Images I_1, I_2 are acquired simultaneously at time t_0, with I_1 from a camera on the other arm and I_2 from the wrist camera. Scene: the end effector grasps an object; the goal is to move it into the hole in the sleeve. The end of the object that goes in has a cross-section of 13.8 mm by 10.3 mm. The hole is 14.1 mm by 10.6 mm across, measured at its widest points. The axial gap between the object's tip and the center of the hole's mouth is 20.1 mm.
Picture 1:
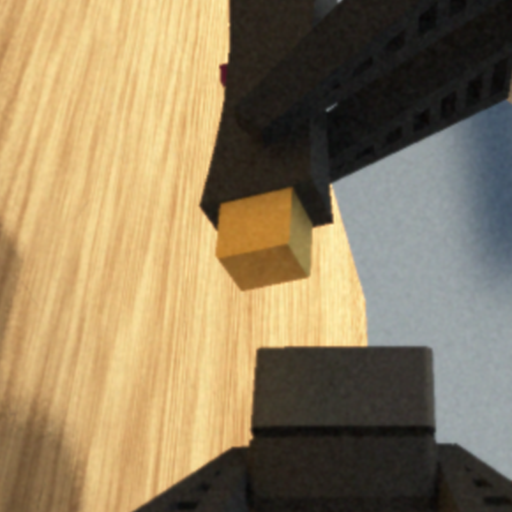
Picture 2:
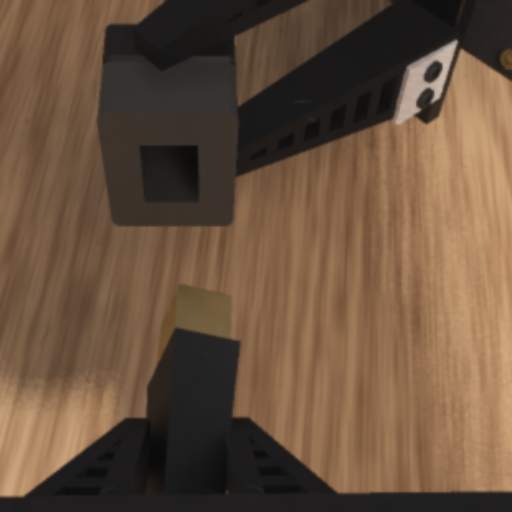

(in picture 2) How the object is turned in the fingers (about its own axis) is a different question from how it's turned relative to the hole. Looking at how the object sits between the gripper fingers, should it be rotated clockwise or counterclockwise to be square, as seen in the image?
Counterclockwise
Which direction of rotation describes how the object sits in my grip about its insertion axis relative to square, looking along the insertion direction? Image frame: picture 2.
Clockwise
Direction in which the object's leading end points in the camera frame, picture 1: [0.01, 0.87, -0.49]
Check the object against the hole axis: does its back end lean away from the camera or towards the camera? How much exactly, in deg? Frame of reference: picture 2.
Away, 0.8 deg
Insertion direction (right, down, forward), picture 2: [-0.02, -0.87, 0.49]
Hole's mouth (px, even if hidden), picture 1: (347, 381)
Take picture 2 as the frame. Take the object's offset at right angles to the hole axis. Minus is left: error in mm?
5 mm
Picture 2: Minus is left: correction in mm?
-5 mm
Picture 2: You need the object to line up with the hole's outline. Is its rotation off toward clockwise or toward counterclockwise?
It's off toward clockwise.
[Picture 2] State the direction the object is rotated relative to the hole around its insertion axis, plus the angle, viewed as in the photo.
clockwise, 16.2°
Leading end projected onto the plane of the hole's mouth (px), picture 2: (195, 229)
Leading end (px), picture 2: (195, 309)
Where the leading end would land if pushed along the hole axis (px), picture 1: (256, 369)
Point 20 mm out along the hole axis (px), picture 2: (168, 258)
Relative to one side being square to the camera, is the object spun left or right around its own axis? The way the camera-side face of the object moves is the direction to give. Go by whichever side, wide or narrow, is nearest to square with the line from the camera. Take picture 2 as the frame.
Right
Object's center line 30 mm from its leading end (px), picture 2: (184, 452)
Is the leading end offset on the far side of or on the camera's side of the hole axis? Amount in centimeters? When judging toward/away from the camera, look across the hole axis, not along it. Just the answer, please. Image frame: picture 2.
Far side, 1.5 cm
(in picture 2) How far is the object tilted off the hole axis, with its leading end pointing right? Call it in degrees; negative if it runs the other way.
3.8
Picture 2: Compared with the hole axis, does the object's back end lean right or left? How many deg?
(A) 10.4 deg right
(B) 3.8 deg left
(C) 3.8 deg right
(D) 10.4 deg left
B
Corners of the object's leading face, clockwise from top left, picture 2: (179, 283), (230, 295), (210, 331), (162, 321)
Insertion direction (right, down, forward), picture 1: [0.00, 0.90, -0.43]
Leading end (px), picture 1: (263, 268)
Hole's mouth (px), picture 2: (170, 175)
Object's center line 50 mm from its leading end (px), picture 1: (277, 78)
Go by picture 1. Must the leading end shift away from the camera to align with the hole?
Yes
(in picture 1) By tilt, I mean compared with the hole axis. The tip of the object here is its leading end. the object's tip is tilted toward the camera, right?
yes
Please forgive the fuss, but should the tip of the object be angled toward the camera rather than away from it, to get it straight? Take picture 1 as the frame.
No
